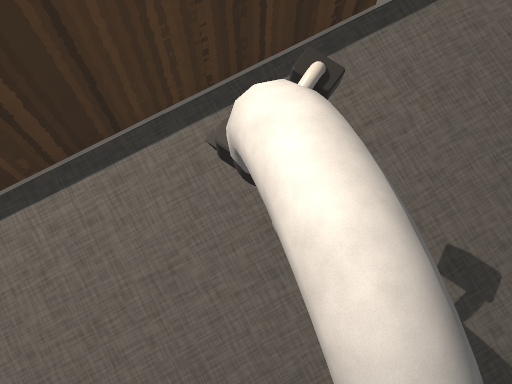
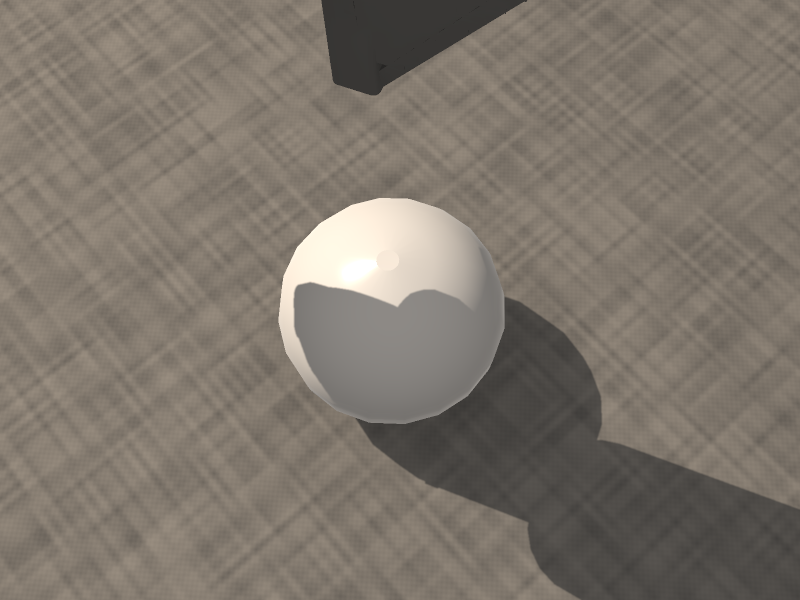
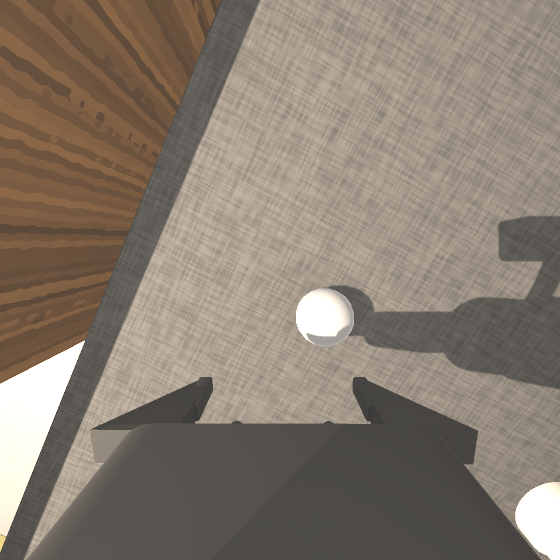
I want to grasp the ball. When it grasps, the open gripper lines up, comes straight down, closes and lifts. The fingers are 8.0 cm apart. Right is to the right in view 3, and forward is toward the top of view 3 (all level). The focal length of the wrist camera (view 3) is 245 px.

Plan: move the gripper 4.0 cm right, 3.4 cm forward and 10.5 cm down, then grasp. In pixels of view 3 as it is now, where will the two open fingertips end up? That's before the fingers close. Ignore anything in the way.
(282, 289) and (364, 288)

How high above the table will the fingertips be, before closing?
2.8 cm

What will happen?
A finger catches its edge, and pushes it aside.

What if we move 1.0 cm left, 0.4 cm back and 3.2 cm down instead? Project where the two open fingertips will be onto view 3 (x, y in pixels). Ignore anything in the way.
(211, 362) and (324, 362)

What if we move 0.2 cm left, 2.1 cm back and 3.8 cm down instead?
(225, 379) and (333, 380)

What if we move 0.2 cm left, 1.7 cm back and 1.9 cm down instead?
(219, 390) and (340, 390)

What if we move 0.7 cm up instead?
(209, 391) and (356, 391)
